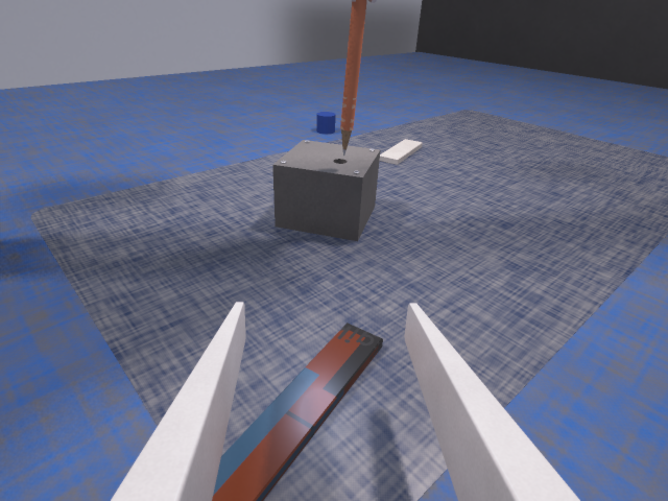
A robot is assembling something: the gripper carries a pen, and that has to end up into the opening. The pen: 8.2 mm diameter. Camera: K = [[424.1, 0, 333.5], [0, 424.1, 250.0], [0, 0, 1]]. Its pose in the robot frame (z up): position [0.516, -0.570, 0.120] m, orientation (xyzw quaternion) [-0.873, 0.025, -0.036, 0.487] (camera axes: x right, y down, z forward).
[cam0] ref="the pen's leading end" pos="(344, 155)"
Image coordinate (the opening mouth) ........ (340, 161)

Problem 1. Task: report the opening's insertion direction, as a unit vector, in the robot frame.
[0.00, 0.00, -1.00]

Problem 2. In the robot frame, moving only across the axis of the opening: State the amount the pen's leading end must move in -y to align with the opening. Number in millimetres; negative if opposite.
-15.4

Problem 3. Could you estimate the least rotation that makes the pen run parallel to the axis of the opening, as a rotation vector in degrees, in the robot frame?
[2, -3, 0]

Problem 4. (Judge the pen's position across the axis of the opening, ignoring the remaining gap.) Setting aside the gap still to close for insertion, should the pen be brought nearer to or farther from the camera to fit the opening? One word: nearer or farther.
farther

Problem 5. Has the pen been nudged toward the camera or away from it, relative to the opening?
Toward it

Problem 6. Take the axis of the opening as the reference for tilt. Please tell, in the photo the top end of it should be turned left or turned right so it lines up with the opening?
left

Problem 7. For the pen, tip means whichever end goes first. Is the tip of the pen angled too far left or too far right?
Too far left

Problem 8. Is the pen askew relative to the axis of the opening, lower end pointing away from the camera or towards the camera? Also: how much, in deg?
towards, 2°
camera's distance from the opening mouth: 30.2 cm
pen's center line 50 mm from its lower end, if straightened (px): (348, 73)
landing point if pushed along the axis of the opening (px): (343, 169)
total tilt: 3°
